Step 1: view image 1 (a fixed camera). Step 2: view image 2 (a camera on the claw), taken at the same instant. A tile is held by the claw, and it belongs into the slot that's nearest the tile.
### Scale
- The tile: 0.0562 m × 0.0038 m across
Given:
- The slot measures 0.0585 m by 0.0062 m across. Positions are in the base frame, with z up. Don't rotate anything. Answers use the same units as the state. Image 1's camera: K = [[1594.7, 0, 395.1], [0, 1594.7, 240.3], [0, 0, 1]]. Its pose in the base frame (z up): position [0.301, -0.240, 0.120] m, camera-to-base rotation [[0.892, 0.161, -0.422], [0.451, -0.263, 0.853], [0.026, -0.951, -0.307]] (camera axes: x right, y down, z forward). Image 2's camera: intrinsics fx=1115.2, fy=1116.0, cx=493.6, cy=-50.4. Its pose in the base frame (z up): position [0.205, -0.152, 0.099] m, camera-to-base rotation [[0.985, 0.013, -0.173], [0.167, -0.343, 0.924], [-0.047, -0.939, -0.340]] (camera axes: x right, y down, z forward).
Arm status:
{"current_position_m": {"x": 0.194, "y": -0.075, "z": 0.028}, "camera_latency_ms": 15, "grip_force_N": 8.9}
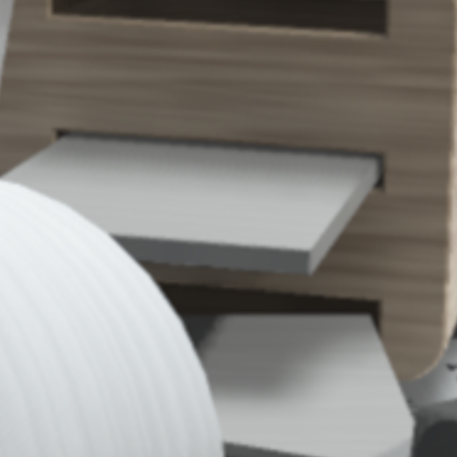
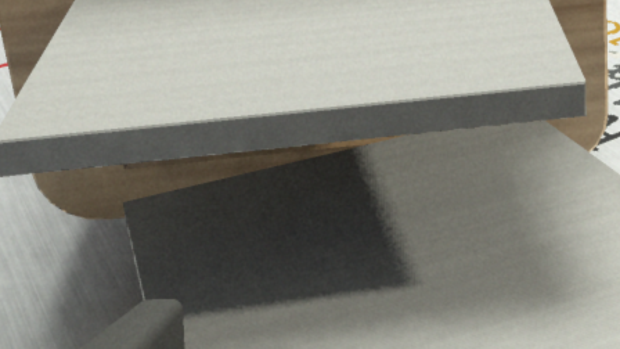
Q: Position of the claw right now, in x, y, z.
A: {"x": 0.194, "y": -0.075, "z": 0.028}
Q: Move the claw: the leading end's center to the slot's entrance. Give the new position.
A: {"x": 0.189, "y": -0.064, "z": 0.028}
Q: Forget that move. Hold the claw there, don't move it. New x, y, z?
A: {"x": 0.194, "y": -0.075, "z": 0.028}
